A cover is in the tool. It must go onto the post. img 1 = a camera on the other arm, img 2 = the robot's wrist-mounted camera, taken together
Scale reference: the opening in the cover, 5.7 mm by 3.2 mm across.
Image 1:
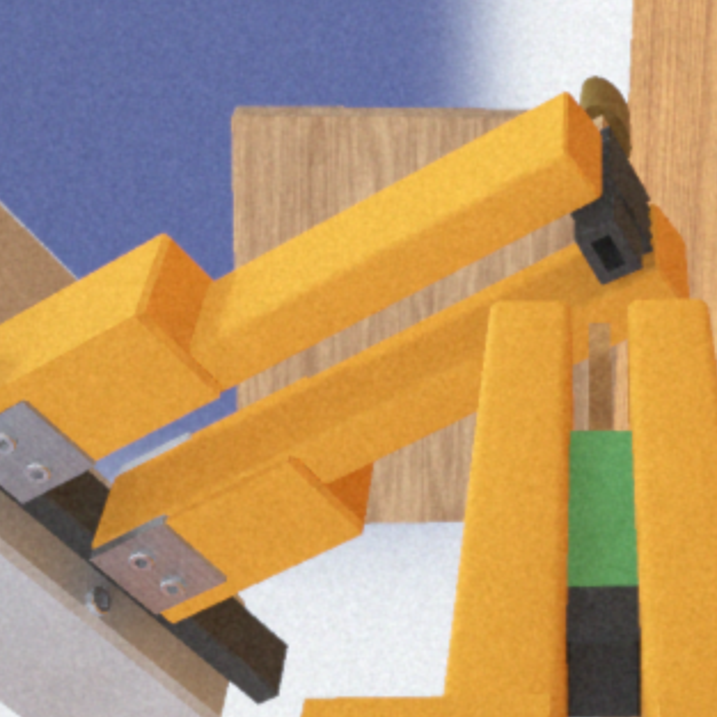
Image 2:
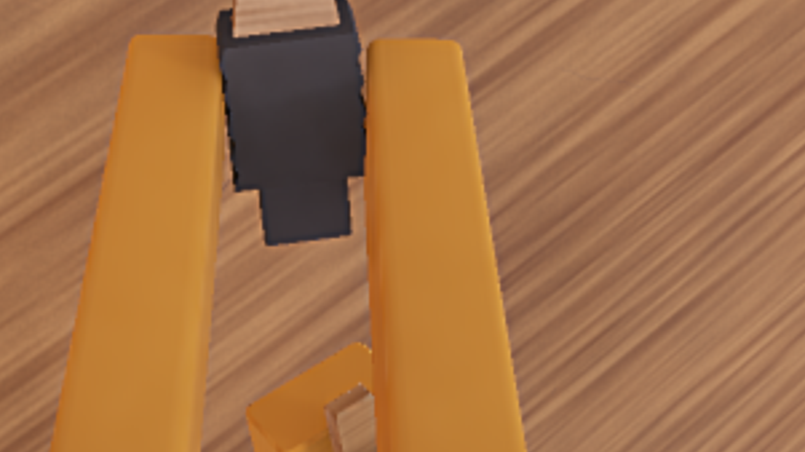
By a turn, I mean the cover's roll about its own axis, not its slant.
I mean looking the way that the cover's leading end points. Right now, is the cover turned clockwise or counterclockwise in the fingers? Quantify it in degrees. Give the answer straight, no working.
6° counterclockwise

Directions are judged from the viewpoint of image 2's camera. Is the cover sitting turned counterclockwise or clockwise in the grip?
Counterclockwise

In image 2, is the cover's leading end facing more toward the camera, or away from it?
Away
